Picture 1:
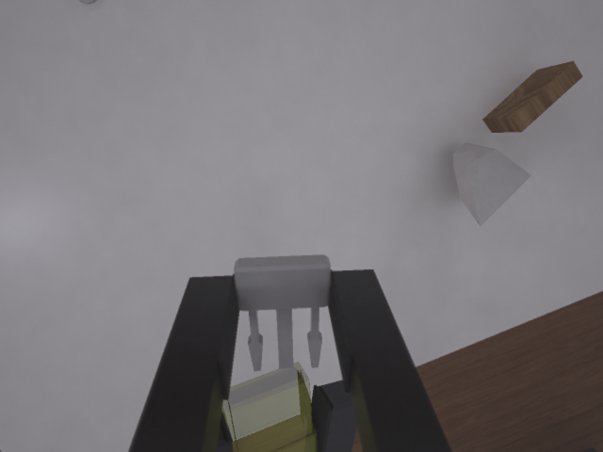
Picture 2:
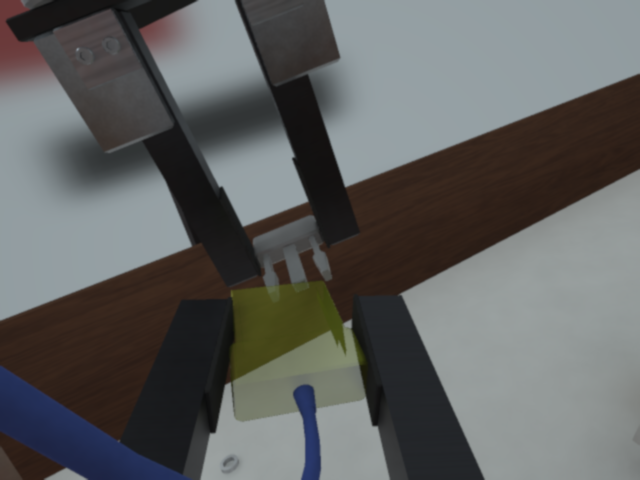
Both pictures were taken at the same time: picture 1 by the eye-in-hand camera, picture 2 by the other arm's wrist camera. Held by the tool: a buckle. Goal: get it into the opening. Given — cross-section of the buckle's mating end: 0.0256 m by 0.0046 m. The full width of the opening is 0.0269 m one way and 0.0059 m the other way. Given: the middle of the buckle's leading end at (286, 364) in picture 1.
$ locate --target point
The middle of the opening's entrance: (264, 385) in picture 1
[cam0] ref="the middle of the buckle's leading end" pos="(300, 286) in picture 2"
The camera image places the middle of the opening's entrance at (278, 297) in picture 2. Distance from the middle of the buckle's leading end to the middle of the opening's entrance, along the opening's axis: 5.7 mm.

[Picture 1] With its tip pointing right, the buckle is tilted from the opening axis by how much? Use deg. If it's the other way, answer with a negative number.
-2.2
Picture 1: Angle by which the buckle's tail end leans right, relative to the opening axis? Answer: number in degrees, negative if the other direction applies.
2.2
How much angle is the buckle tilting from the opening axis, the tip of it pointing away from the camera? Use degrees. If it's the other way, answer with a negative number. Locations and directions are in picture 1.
1.7
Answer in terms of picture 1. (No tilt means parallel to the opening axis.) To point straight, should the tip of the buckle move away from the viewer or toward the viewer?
toward
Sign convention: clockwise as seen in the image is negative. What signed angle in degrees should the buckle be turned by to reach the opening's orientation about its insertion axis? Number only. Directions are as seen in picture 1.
20.6
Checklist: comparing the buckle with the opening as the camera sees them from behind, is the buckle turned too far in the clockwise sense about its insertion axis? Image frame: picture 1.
Yes
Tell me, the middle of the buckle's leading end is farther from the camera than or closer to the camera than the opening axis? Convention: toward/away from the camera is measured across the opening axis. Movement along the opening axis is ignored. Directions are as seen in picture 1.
farther
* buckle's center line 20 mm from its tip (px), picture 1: (284, 321)
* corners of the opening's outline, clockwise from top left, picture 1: (225, 392), (295, 366), (302, 377), (230, 405)
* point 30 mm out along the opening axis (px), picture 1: (256, 318)
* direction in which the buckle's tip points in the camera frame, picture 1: [0.01, 0.90, 0.45]
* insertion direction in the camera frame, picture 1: [0.05, 0.90, 0.42]
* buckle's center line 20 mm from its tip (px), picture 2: (292, 258)
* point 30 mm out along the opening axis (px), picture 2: (268, 257)
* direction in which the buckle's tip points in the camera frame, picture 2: [0.20, 0.46, -0.87]
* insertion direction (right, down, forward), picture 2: [0.23, 0.42, -0.88]
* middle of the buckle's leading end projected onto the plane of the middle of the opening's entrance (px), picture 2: (303, 294)
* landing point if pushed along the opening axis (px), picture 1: (287, 376)
